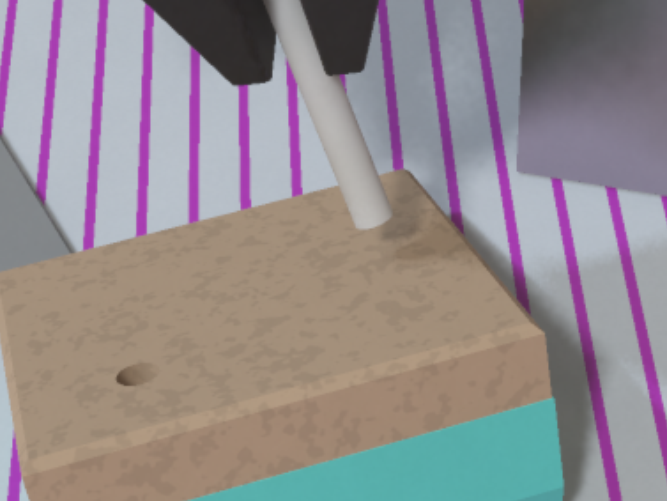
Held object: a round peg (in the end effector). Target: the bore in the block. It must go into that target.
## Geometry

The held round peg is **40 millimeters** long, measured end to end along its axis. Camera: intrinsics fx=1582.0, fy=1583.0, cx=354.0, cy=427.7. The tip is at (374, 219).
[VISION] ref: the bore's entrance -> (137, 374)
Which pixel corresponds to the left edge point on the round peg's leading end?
(355, 226)

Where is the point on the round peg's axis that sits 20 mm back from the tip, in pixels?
(324, 95)

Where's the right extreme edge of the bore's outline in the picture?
(159, 369)

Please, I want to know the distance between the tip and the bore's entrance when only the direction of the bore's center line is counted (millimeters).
7.1 mm

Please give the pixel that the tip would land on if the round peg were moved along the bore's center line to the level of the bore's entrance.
(381, 262)

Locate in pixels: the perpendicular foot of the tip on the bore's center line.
(125, 329)

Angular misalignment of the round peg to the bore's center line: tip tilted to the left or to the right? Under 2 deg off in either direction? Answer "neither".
Right

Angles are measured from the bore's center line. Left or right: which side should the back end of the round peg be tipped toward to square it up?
Right

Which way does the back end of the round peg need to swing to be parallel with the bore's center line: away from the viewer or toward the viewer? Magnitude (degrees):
Toward, 3 deg

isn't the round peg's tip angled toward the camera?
yes

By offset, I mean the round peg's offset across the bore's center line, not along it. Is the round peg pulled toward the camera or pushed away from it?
pushed

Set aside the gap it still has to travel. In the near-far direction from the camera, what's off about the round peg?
It's too far from the camera.
